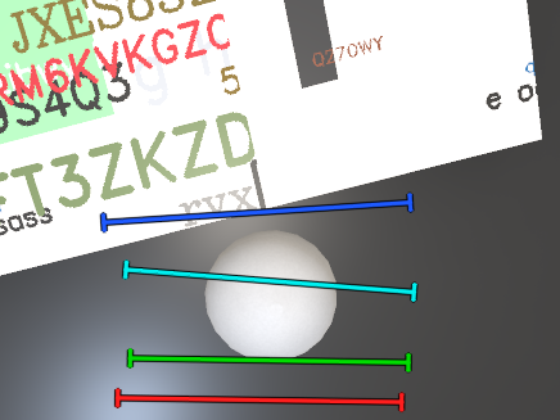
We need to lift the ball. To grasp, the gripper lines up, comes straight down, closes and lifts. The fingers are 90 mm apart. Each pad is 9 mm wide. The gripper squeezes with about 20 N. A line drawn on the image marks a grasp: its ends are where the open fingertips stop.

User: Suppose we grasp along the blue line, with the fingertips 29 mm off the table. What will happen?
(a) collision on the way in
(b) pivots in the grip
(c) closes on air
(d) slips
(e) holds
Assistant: c
